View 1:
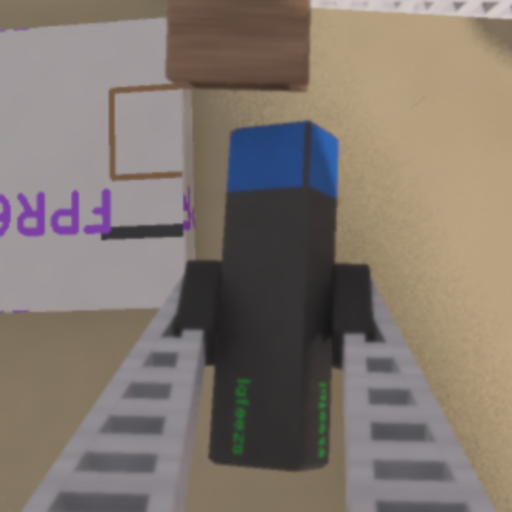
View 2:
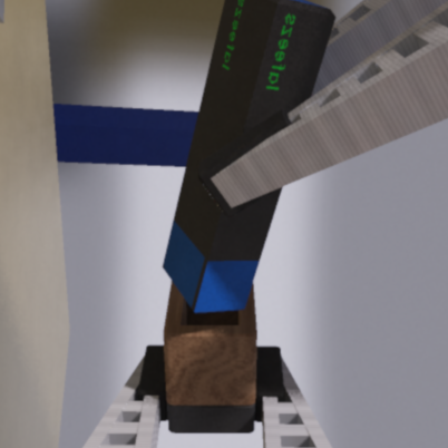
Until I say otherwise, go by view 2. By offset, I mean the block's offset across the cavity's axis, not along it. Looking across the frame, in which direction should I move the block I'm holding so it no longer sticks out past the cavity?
To the right.

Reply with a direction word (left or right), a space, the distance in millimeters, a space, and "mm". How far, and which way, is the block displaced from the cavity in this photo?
left 1.8 mm

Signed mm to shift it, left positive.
-1.8 mm

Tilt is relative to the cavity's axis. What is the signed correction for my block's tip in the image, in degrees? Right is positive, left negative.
14°

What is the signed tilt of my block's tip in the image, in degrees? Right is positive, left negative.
-14°

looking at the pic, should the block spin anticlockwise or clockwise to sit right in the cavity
clockwise

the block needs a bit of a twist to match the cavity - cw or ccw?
cw

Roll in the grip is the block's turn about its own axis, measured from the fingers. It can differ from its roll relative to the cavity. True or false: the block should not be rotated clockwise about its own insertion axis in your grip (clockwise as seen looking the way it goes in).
False

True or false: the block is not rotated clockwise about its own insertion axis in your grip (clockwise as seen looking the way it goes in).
True

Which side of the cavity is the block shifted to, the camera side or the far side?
The camera side, 7.2 mm.

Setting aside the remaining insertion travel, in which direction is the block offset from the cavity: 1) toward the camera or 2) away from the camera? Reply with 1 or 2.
1

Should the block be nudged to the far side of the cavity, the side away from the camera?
Yes
